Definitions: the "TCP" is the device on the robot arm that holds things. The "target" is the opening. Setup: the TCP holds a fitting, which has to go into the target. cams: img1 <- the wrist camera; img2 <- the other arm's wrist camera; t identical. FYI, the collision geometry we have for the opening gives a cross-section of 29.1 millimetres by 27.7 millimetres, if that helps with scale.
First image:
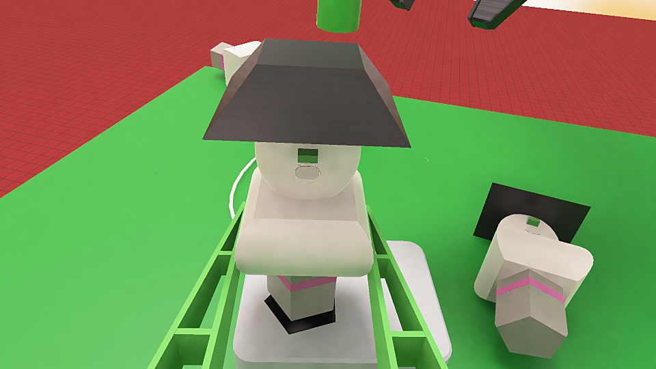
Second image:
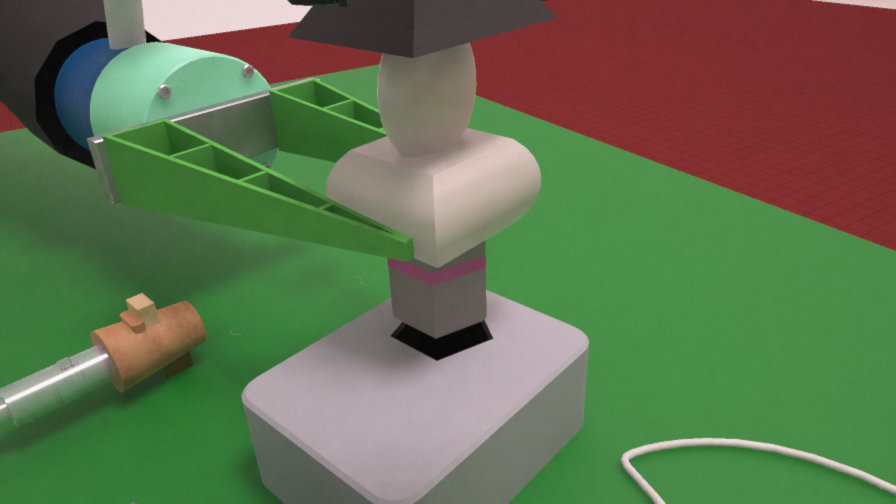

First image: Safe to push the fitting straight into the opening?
Yes. It's lined up and straight, so push it straight in.
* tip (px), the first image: (303, 293)
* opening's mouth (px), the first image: (303, 301)
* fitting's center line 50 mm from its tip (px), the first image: (306, 197)
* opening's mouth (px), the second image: (443, 327)
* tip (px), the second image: (441, 311)
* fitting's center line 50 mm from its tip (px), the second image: (432, 156)
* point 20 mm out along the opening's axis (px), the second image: (440, 271)
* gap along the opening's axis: 5.9 mm
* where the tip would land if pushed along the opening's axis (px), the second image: (442, 327)
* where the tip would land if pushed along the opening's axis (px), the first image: (303, 302)
